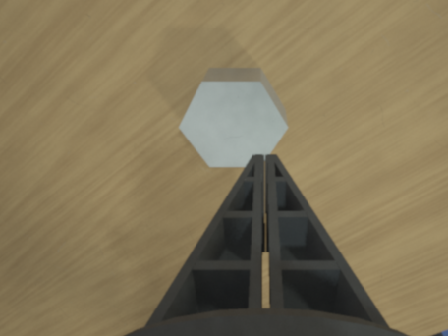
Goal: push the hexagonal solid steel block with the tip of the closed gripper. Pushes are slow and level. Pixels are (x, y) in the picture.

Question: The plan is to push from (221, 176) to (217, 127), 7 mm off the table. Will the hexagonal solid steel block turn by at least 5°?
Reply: Yes.
